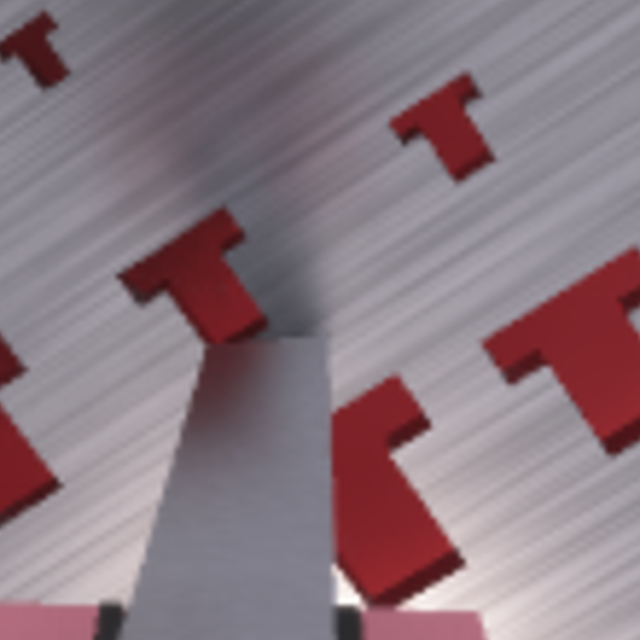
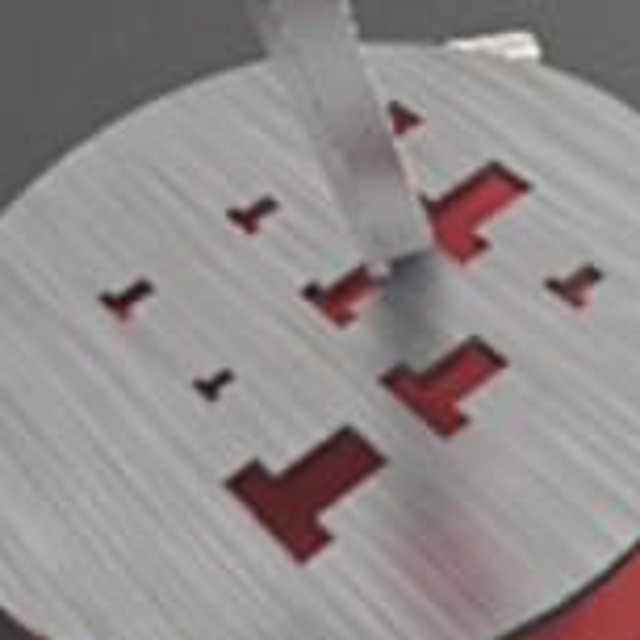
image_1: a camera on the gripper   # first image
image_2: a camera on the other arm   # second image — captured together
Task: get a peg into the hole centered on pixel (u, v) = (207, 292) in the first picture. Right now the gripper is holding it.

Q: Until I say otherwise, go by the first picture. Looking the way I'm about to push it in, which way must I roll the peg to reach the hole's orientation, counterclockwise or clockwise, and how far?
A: Counterclockwise, 29°.
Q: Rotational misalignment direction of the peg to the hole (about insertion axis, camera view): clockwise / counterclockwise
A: clockwise
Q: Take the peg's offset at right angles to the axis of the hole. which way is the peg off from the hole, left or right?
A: right
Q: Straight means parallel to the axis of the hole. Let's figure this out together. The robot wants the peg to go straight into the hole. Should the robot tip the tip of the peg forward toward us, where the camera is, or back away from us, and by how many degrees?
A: Forward toward us, 7 degrees.
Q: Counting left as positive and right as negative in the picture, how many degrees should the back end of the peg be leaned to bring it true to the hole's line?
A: -3°
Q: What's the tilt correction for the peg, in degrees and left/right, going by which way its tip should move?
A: 3° left
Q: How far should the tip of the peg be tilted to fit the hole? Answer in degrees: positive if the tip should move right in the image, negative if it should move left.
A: -3°
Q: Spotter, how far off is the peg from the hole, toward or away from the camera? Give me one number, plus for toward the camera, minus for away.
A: -14 mm
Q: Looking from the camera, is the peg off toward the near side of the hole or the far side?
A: Far side
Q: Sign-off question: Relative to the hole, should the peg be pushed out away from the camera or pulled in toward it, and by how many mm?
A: In toward the camera, 14 mm
